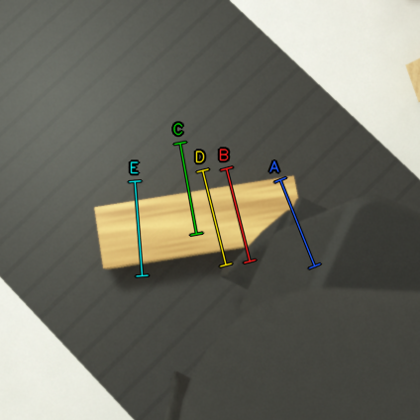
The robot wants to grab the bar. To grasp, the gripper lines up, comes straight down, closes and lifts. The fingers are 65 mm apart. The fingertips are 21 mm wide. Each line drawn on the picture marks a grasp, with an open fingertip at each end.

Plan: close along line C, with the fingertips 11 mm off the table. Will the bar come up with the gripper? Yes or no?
No
